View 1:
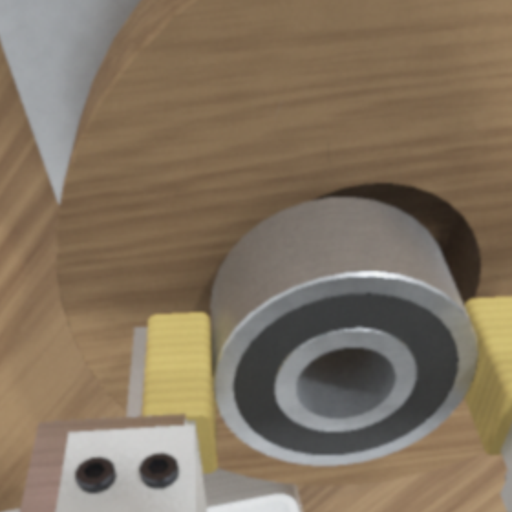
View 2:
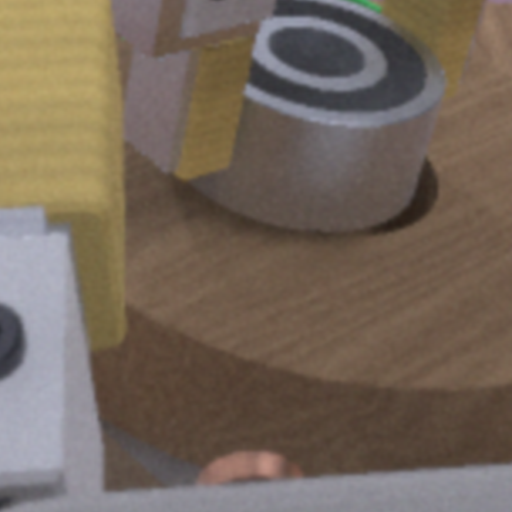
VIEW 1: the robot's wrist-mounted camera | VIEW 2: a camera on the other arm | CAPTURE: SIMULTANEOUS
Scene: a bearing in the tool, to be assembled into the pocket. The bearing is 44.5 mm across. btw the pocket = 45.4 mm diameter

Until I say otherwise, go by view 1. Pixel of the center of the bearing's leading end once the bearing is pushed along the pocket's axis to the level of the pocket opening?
(326, 297)

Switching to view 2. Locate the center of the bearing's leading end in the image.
(291, 155)

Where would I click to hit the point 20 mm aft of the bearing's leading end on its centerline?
(315, 55)

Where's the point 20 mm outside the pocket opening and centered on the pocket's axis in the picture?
(339, 62)

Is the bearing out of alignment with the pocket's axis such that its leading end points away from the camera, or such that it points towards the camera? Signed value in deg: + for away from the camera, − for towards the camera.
0

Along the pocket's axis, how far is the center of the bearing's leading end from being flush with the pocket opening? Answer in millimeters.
3 mm

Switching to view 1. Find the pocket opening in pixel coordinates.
(362, 295)

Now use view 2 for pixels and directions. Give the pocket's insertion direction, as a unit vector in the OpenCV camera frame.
[-0.21, 0.79, 0.58]

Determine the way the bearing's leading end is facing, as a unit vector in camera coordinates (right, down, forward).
[-0.21, 0.79, 0.58]

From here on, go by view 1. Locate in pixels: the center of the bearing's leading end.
(329, 307)

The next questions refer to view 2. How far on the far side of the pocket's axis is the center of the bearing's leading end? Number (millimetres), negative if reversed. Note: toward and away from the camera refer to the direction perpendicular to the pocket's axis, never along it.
-5

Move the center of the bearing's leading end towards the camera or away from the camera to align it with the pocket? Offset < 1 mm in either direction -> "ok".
Away

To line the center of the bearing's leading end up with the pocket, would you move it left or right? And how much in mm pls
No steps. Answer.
Right, 4 mm

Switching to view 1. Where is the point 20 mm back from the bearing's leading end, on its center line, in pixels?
(345, 381)

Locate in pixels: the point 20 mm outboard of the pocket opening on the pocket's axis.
(381, 366)

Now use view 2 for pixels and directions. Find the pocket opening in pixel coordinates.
(315, 160)

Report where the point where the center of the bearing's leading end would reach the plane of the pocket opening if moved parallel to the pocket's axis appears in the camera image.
(287, 170)

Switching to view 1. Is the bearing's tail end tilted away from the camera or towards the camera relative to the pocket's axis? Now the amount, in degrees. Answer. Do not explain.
0°
